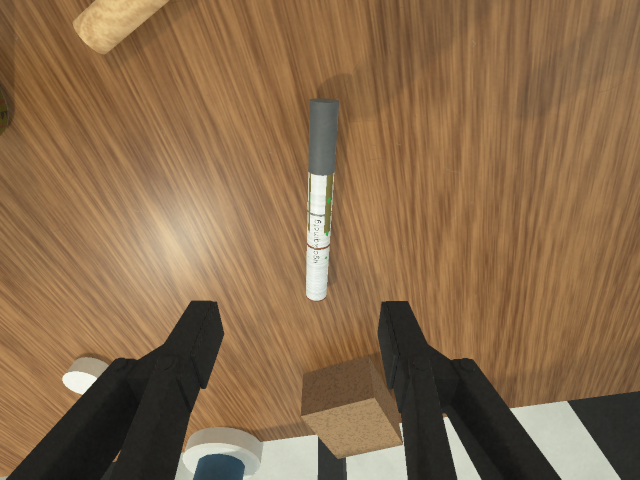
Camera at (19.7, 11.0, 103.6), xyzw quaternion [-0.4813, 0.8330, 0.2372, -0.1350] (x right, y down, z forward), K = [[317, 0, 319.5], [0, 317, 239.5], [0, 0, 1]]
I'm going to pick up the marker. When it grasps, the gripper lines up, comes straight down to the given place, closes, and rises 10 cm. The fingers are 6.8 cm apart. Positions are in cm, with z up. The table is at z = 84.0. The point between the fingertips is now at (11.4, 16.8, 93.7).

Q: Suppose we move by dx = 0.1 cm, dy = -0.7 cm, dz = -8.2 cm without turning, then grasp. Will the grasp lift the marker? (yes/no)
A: no
